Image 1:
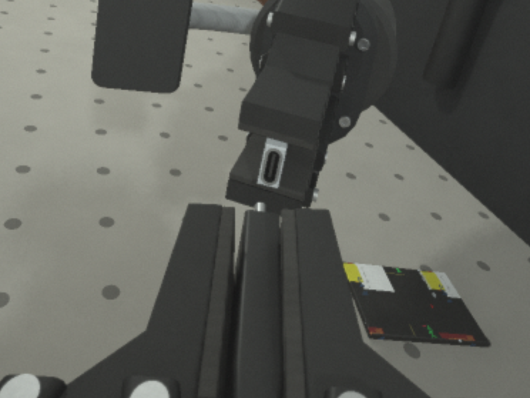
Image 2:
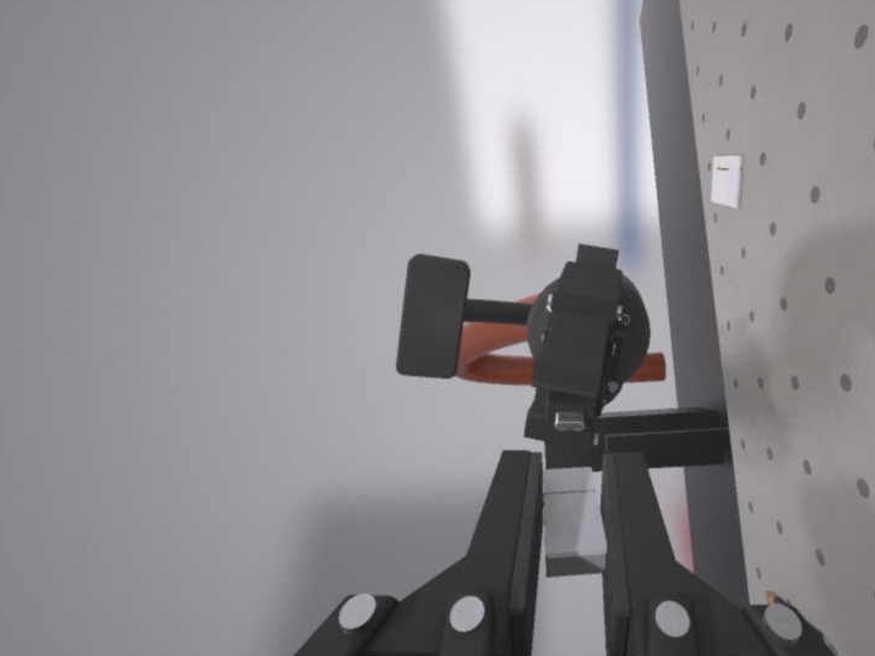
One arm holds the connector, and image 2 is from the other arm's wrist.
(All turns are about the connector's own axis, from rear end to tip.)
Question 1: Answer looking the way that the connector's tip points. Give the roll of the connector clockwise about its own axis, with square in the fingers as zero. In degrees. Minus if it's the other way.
7
